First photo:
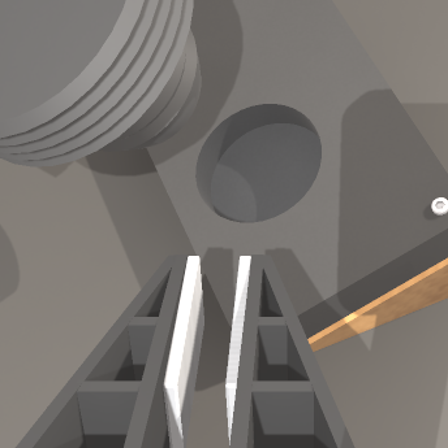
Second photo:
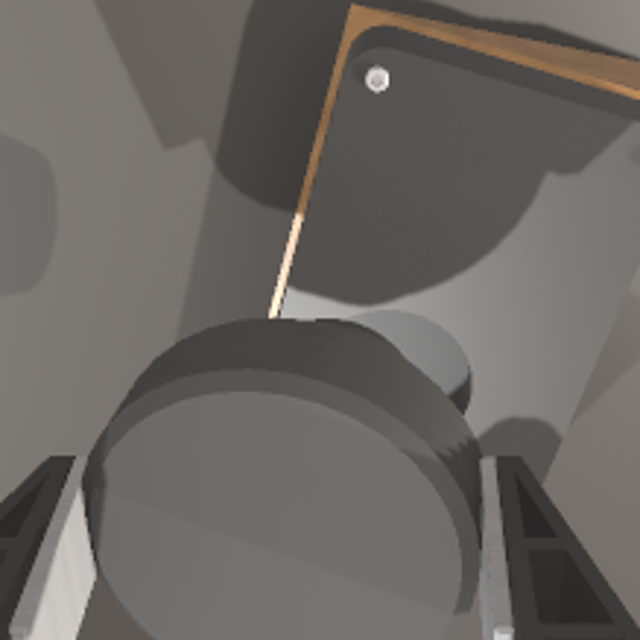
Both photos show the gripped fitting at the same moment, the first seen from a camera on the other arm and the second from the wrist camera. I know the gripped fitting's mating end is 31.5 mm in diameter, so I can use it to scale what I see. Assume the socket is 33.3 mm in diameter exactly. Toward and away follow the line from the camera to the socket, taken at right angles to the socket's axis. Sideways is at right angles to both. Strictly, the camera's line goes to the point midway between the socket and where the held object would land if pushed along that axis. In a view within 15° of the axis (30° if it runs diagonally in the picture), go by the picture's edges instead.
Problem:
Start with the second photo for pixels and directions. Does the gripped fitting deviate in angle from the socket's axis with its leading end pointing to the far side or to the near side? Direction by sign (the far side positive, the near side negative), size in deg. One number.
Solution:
-1
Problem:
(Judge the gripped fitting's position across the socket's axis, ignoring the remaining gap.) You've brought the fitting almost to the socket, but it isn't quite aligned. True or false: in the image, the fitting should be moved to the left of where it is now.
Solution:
False
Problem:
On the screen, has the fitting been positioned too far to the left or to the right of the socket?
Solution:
It has been positioned too far to the left.
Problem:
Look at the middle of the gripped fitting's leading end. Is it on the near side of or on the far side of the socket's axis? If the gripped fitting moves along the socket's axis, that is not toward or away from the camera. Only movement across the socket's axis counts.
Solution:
near side
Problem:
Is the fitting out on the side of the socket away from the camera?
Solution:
No
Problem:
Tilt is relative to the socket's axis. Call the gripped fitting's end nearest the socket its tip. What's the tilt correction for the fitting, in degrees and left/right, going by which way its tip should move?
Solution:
9° left
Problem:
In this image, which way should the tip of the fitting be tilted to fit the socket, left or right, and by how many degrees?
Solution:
Left, 9 degrees
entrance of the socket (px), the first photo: [257, 161]
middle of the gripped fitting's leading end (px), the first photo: [151, 94]
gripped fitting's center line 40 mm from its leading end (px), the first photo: [37, 8]
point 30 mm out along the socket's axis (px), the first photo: [210, 98]
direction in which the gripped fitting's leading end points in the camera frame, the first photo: [0.40, 0.26, 0.88]
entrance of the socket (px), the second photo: [387, 385]
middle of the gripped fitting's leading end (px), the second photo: [338, 387]
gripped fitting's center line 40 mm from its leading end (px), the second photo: [284, 526]
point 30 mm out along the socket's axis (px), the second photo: [385, 472]
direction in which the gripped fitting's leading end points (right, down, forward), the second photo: [0.15, -0.55, 0.82]
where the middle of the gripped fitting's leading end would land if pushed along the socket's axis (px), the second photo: [344, 314]
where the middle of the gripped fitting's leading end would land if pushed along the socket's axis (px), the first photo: [197, 150]
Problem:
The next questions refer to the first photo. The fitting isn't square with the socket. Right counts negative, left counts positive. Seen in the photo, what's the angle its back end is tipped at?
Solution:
9°
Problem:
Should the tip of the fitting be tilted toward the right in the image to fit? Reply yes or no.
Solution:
no
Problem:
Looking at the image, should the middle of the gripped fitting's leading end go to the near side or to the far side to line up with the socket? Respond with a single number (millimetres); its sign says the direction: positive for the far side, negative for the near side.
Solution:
-14
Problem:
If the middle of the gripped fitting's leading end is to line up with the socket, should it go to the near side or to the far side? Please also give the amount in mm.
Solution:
near side, 14 mm
